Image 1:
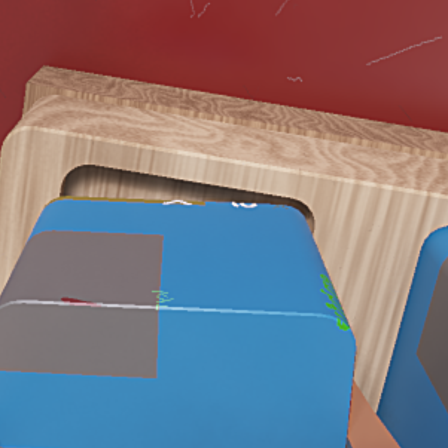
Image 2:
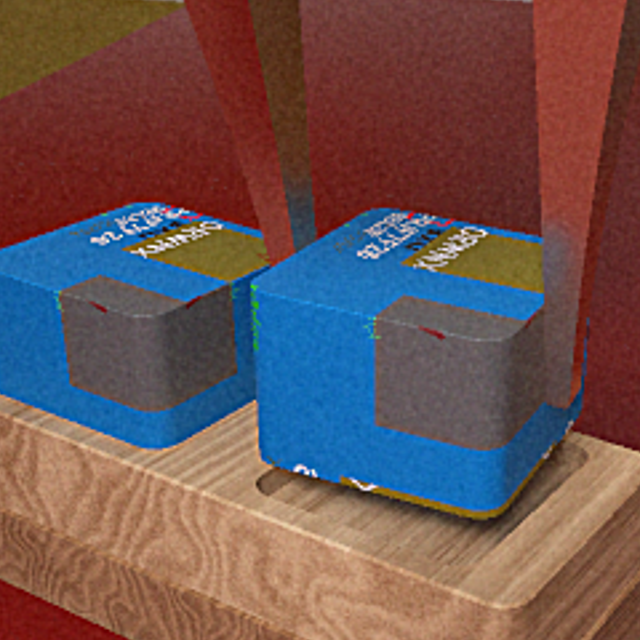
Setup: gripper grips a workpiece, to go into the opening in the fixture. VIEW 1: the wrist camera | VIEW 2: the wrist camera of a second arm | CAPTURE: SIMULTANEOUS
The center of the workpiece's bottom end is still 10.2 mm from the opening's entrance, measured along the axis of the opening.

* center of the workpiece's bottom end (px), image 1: [170, 320]
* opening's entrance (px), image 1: [171, 296]
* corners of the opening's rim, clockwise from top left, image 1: [64, 159], [320, 202], [269, 422], [33, 382]
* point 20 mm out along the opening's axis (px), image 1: [169, 349]
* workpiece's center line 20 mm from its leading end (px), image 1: [167, 381]
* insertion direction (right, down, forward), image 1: [0.04, -0.21, 0.98]
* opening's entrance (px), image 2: [428, 468]
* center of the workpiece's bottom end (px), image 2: [428, 430]
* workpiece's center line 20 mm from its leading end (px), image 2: [429, 352]
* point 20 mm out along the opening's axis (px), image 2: [429, 393]
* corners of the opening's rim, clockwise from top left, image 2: [243, 487], [396, 386], [597, 451], [468, 573]
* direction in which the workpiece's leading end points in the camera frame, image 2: [-0.06, 0.89, 0.45]
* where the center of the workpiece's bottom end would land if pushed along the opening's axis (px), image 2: [427, 468]
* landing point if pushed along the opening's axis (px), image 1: [170, 295]

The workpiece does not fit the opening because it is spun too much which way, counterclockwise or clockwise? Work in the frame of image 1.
counterclockwise

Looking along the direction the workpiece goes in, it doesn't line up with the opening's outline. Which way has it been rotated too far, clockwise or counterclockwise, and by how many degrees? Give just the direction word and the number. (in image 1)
counterclockwise 8

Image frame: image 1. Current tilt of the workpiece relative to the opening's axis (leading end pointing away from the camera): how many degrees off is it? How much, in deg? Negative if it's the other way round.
0

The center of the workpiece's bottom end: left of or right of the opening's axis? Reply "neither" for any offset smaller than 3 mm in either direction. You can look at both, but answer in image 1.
neither

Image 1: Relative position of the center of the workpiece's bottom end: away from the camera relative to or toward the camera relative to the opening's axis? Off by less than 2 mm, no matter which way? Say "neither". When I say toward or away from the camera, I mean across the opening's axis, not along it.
neither
